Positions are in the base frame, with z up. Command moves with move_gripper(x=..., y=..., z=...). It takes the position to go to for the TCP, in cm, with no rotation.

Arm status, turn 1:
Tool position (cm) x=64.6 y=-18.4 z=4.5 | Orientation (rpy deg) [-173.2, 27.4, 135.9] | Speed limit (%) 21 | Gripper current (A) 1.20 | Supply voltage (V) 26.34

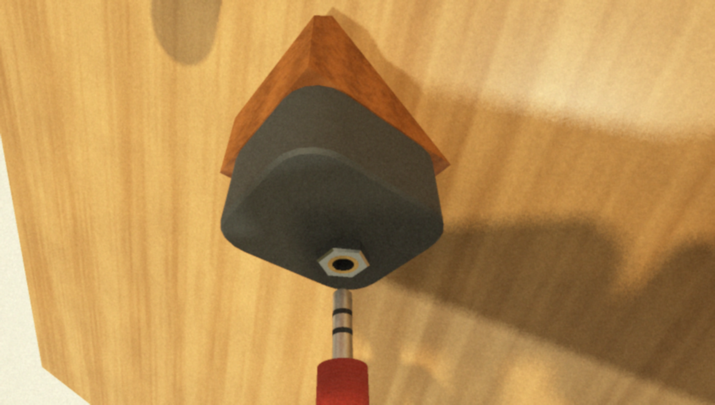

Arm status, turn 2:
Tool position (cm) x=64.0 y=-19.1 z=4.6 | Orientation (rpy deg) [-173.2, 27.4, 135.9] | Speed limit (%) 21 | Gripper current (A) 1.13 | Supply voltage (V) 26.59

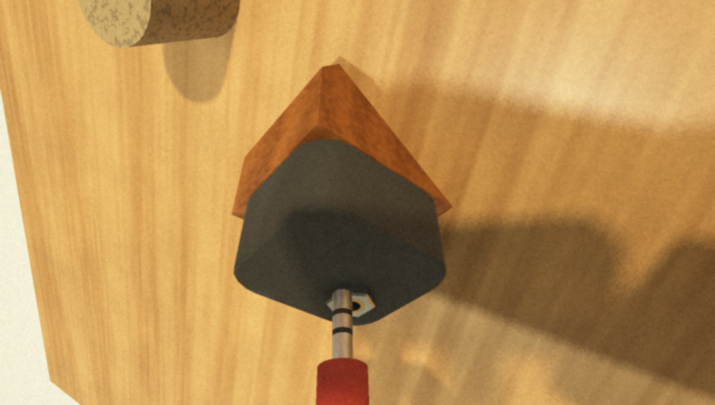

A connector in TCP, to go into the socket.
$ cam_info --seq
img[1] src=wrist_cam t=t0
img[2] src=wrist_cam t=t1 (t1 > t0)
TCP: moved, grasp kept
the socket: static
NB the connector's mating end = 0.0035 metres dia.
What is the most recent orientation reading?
[-173.2, 27.4, 135.9]
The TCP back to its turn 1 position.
move_gripper(x=64.6, y=-18.4, z=4.5)
